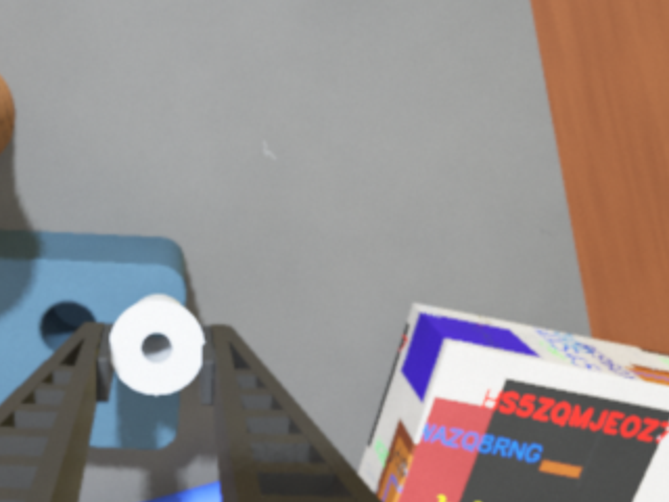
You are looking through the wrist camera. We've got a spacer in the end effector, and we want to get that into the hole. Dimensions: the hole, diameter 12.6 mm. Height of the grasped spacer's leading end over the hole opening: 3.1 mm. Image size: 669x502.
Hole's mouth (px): (68, 330)
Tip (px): (158, 323)
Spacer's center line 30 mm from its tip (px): (156, 347)
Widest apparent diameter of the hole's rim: 58 px
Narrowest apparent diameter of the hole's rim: 54 px
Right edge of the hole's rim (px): (96, 336)
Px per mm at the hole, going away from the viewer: 4.4
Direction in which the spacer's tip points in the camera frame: [0.03, -0.18, 0.98]
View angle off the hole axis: 20°
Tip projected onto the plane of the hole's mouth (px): (158, 319)
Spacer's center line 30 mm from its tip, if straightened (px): (155, 376)
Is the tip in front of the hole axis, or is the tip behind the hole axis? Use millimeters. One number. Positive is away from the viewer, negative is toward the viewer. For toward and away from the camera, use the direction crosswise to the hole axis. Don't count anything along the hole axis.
-6.8
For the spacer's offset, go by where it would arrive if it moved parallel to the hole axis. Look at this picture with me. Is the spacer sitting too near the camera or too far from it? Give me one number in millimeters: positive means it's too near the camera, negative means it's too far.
+6.8 mm
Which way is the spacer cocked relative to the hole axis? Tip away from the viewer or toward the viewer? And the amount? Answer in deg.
Away, 10°
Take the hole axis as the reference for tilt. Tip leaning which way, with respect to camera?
Away from the camera.
